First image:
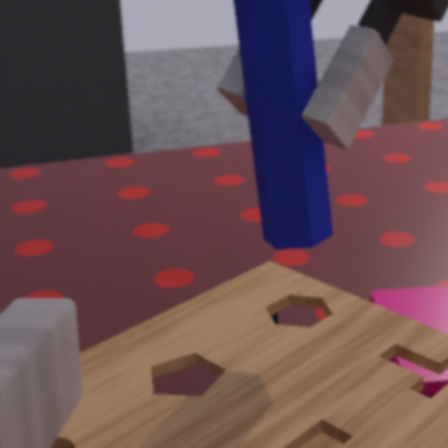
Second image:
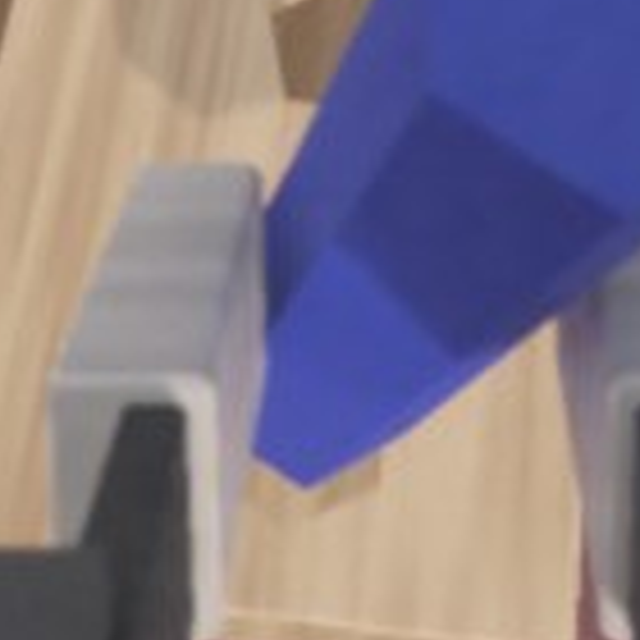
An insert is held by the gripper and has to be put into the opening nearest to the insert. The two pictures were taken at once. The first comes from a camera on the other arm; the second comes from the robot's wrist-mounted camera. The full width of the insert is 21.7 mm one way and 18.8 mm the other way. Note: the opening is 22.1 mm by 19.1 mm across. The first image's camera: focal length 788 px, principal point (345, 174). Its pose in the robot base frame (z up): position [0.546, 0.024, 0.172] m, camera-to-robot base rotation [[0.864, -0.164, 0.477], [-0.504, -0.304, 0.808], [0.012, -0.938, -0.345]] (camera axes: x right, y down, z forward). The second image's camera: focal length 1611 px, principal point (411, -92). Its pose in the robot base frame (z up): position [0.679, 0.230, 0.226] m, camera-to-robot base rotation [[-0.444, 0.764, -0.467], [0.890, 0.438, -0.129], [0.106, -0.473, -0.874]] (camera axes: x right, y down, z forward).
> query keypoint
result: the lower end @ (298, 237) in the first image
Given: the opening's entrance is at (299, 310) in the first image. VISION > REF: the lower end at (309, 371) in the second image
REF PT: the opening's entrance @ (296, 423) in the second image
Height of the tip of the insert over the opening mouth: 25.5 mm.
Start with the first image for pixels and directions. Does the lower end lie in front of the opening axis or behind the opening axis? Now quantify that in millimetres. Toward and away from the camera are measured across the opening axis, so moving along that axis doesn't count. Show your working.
Lower end at (298, 237), opening at (299, 310)
Gap along the axis ≈ 25.5 mm
Pushed straight in, it lands at (298, 310)
Its miss has a component of 0.0 px away from the viewer
Scale that way ≈ 1.59 px/mm
Offset = 0.0 / 1.59 = 0.0 mm
Answer: 0.0 mm

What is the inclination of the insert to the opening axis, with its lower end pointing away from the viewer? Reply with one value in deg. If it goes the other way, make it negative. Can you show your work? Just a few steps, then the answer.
Lower end at (298, 237)
50 mm back along its center line: (279, 75)
If it were straight, that would be at (296, 77)
The difference has a component of 3.2 px away from the viewer
At about 0.8 px/mm, that's 3.2 / 0.8 = 4.0 mm
Its tail end leans asin(4.0 / 50) = 5° that way, so its lower end points toward the viewer
Answer: -5

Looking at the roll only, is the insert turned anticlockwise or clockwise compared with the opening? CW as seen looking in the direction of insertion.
Anticlockwise

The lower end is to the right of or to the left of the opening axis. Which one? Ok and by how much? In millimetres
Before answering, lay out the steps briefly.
Lower end at (298, 237), opening at (299, 310)
Gap along the axis ≈ 25.5 mm
Pushed straight in, it lands at (298, 310)
Its miss has a component of 0.2 px to the left
Scale that way ≈ 3.15 px/mm
Offset = 0.2 / 3.15 = 0.1 mm
Answer: 0.1 mm left

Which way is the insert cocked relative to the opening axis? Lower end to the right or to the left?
Right

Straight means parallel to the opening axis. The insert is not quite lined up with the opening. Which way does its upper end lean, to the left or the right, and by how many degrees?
To the left, 6°
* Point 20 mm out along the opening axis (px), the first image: (298, 253)
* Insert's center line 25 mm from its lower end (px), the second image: (362, 307)
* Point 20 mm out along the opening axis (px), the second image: (305, 384)
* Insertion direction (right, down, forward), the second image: [-0.11, 0.47, 0.87]
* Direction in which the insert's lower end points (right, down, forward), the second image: [-0.23, 0.46, 0.86]
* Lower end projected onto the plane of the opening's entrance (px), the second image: (297, 423)
